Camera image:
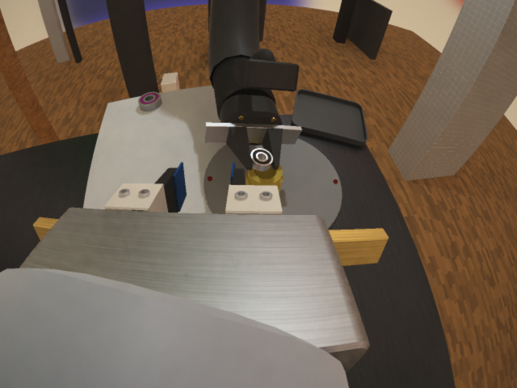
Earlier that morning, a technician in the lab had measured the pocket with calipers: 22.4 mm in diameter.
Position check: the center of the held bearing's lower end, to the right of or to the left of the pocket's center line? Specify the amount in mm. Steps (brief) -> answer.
Bottom at (259, 162), pocket at (265, 170)
Gap along the axis ≈ 24.7 mm
Pushed straight in, it lands at (257, 177)
Its miss has a component of 6.7 px left
Scale that way ≈ 0.94 px/mm
Offset = 6.7 / 0.94 = 7.1 mm
Answer: left, 7.1 mm
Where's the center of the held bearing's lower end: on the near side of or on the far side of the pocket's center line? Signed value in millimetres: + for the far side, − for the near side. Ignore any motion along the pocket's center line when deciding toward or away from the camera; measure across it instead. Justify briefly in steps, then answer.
Bottom at (259, 162), pocket at (265, 170)
Gap along the axis ≈ 24.7 mm
Pushed straight in, it lands at (257, 177)
Its miss has a component of 8.5 px to the near side
Scale that way ≈ 0.73 px/mm
Offset = 8.5 / 0.73 = 11.6 mm
Answer: -11.6
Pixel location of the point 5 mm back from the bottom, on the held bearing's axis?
(261, 158)
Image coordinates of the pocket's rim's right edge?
(275, 171)
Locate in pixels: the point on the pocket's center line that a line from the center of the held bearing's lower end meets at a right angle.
(268, 154)
